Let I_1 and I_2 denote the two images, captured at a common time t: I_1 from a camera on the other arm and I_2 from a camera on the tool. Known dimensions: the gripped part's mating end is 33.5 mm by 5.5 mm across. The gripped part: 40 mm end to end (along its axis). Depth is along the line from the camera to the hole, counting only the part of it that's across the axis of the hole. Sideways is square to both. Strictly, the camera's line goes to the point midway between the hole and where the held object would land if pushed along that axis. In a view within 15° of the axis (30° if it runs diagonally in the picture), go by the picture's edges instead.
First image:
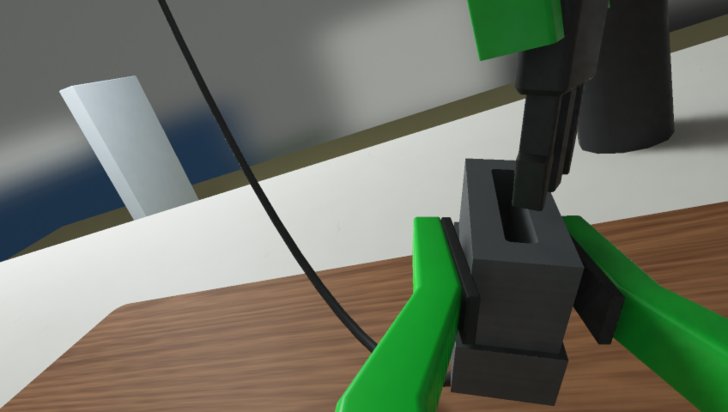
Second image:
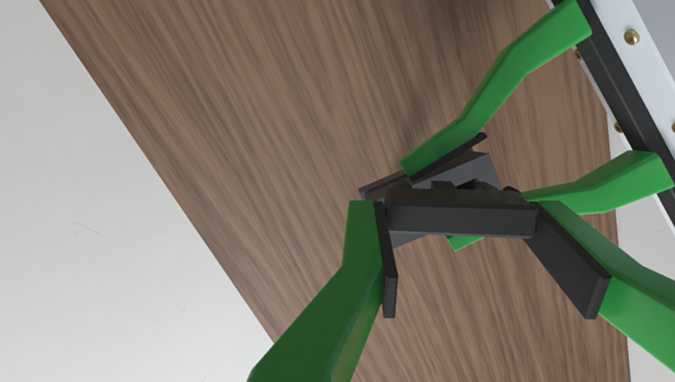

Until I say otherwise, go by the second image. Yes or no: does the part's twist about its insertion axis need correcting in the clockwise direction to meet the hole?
No

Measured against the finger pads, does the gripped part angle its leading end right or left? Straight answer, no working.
Right

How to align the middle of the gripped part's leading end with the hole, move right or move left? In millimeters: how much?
0 mm

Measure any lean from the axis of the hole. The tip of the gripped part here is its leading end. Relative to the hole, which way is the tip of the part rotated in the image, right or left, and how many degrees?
Right, 7 degrees

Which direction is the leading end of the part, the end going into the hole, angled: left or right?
right

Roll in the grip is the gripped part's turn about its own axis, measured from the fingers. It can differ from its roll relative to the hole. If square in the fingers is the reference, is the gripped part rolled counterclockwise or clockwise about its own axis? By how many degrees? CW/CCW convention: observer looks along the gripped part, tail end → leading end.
0°

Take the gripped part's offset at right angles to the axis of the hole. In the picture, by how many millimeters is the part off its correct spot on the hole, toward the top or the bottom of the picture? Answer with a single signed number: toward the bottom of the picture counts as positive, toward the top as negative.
-6 mm

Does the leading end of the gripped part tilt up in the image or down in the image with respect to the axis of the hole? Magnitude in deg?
Up, 4°

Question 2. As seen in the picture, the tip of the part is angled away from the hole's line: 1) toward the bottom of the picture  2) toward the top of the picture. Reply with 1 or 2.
2

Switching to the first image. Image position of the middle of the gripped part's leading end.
[543, 186]

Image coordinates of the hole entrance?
[511, 200]

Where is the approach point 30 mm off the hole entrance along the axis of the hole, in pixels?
[533, 65]

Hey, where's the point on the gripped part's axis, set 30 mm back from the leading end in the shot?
[566, 37]

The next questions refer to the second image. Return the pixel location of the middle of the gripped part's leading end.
[440, 188]

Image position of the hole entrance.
[437, 203]

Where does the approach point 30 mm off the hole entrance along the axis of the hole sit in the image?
[462, 221]

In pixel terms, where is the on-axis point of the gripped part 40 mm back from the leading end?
[459, 220]

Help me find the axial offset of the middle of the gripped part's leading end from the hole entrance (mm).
5 mm

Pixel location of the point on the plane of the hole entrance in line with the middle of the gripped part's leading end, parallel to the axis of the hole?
[436, 186]

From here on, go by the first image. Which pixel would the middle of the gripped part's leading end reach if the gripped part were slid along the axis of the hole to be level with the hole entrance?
[539, 206]

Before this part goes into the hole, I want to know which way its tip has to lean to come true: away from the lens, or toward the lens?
Away from the lens
